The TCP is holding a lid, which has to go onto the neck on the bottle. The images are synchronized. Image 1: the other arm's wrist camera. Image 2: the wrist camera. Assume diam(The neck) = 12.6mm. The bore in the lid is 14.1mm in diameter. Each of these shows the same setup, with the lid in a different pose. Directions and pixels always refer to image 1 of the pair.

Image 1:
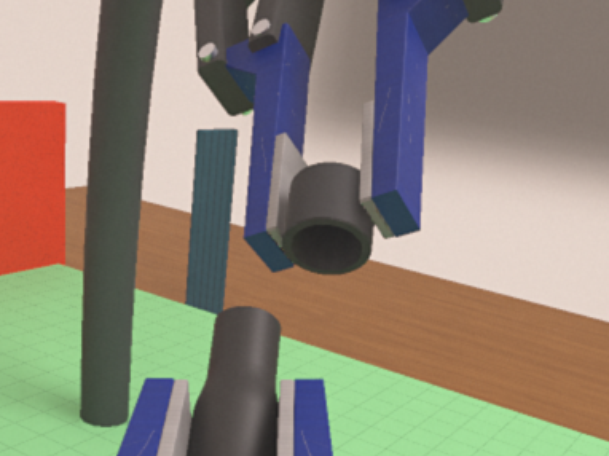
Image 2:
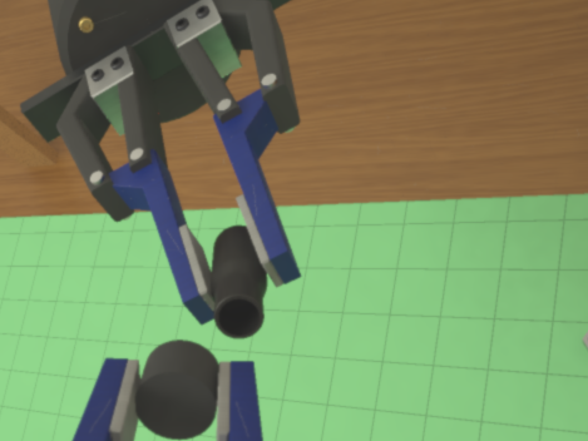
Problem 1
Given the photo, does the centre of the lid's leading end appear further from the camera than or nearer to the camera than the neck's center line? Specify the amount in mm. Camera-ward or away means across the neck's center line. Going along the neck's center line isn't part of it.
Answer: 2 mm nearer
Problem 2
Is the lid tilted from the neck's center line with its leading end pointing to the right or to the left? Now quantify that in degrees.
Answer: 2° left
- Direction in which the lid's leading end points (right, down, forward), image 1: [-0.11, 0.88, -0.46]

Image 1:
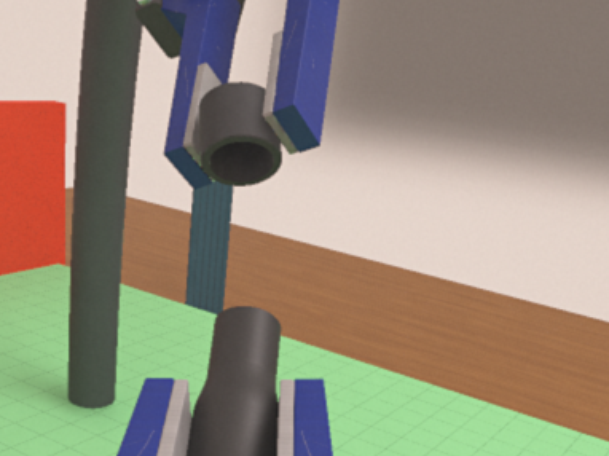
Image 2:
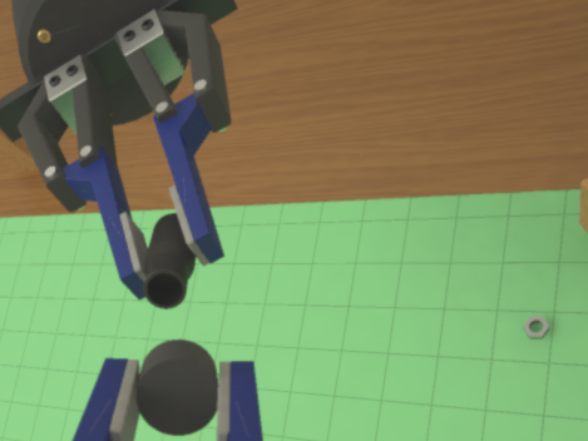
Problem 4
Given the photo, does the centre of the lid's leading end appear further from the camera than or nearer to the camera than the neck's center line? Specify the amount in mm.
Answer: 5 mm further
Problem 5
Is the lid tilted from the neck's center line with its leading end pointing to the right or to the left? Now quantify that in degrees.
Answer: 9° right
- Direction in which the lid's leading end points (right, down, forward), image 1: [0.07, 0.94, -0.35]

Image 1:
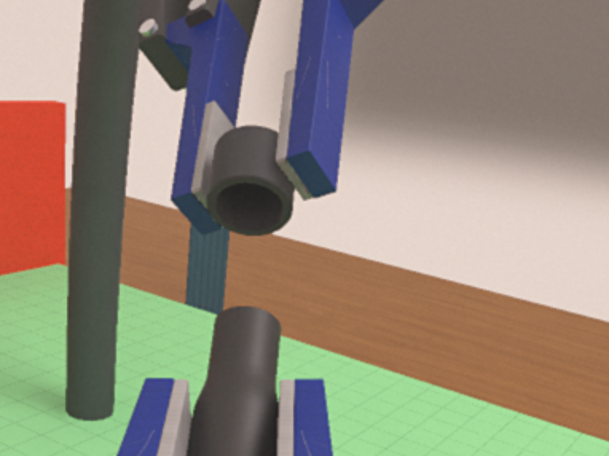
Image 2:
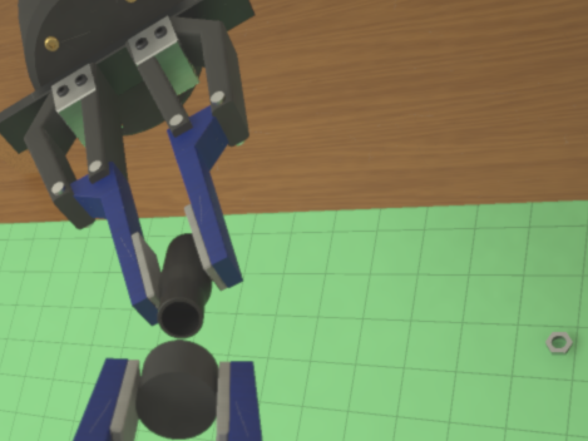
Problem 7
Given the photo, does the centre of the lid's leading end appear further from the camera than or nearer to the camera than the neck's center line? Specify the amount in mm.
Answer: 0 mm
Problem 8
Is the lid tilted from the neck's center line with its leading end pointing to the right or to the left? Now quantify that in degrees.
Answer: 0°
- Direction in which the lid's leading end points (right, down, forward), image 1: [-0.06, 0.87, -0.49]
